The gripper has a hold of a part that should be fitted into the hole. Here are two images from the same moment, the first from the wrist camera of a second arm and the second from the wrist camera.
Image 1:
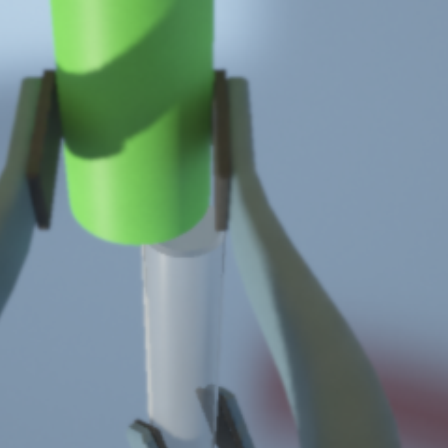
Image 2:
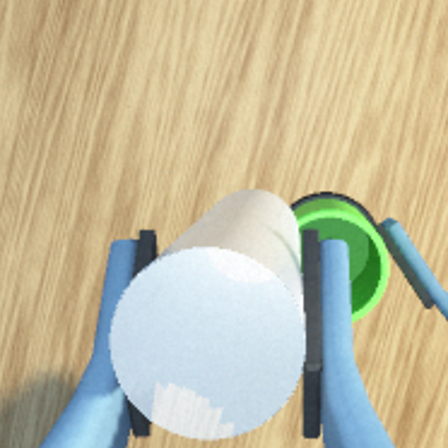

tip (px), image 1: (184, 223)
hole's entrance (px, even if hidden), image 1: (140, 197)
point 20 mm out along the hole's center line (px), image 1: (144, 281)
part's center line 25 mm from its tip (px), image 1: (183, 312)
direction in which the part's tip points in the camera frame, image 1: [0.01, -0.85, -0.53]
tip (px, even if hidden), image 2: (251, 235)
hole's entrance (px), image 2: (329, 268)
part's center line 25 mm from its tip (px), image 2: (245, 251)
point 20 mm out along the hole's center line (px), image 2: (331, 281)
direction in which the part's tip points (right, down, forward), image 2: [-0.01, -0.12, 0.99]
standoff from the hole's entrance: 19.2 mm
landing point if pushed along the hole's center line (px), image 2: (257, 227)
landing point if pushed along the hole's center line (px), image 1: (184, 143)
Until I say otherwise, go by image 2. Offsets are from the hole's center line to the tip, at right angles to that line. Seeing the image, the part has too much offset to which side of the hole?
The left
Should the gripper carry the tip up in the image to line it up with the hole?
no
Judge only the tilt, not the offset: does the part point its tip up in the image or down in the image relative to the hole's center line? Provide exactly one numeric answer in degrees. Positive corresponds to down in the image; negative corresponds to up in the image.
-1
